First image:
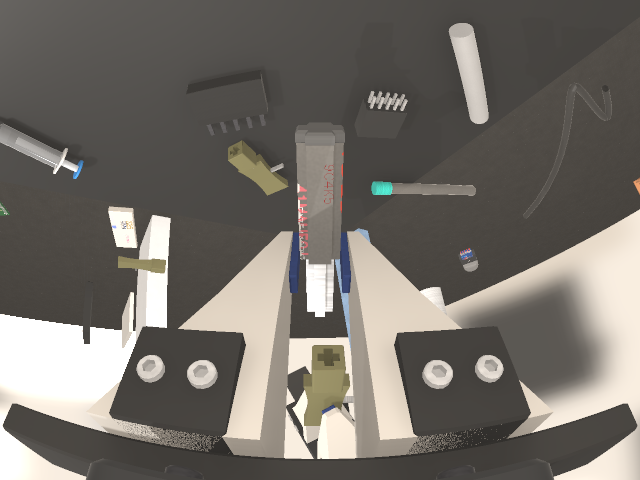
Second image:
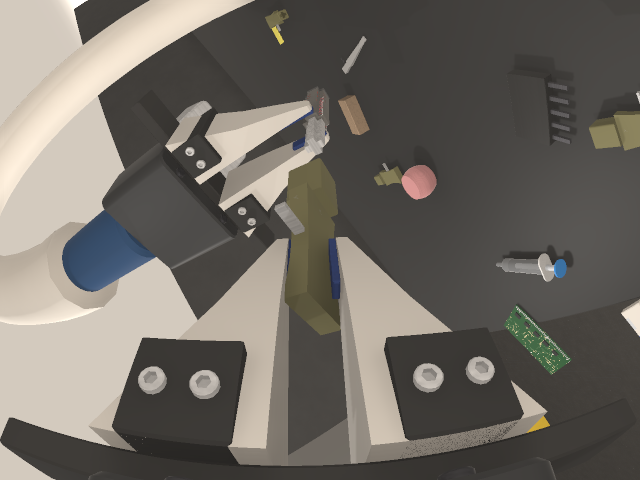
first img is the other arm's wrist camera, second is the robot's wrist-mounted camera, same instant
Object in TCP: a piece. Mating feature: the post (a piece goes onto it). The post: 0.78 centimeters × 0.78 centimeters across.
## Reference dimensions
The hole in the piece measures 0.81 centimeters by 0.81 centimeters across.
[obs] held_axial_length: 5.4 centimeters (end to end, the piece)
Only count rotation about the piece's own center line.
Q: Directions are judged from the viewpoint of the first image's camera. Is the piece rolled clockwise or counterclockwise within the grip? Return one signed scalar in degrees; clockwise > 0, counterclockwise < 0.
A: 27

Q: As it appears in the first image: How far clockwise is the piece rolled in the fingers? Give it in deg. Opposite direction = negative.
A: 27

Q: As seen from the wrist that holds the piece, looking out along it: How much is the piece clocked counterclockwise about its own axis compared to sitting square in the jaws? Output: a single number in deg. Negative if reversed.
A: 27

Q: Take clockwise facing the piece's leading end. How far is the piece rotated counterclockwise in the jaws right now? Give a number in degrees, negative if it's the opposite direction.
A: -27

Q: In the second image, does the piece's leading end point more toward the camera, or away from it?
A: away
